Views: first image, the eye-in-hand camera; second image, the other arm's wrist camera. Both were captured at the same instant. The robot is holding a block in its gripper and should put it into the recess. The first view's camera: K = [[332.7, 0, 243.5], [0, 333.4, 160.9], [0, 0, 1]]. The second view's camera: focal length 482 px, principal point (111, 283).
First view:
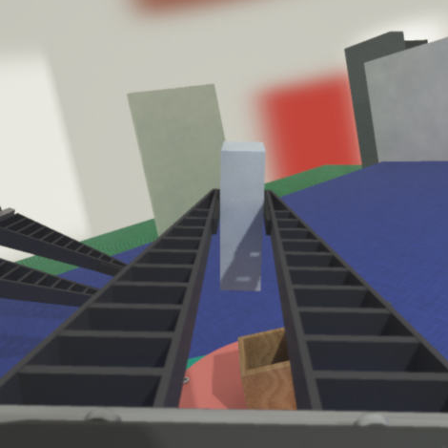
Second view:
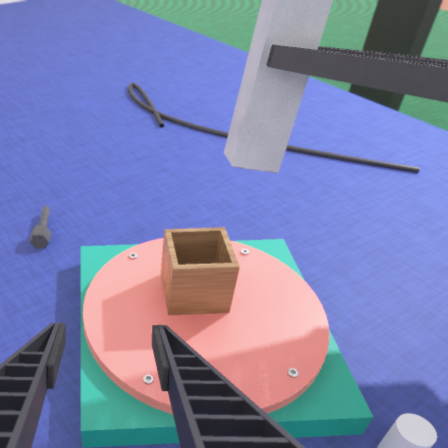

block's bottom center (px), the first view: (240, 279)
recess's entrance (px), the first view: (267, 348)
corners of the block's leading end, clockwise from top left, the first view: (223, 269), (257, 269), (259, 291), (221, 290)
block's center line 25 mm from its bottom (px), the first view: (241, 233)
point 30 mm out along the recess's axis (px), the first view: (257, 298)
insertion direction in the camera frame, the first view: [0.19, 0.98, 0.11]
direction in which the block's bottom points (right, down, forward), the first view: [-0.02, 0.97, 0.24]
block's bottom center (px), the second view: (249, 163)
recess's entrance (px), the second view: (200, 246)
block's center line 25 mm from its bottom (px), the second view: (267, 101)
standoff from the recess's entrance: 49.0 mm
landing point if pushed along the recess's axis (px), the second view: (231, 254)
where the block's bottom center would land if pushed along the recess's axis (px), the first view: (258, 369)
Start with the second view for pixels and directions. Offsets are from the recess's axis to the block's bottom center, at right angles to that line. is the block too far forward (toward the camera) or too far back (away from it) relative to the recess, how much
too far forward, 2.0 mm
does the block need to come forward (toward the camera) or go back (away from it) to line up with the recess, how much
back, 2.0 mm
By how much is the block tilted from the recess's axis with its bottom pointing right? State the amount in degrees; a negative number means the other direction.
-5
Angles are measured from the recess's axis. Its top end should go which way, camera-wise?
Toward the camera.
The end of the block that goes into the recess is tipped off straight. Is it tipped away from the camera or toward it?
toward
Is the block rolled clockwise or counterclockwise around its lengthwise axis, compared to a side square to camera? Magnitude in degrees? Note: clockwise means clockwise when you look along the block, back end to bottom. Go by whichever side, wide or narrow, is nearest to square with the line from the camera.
17° counterclockwise
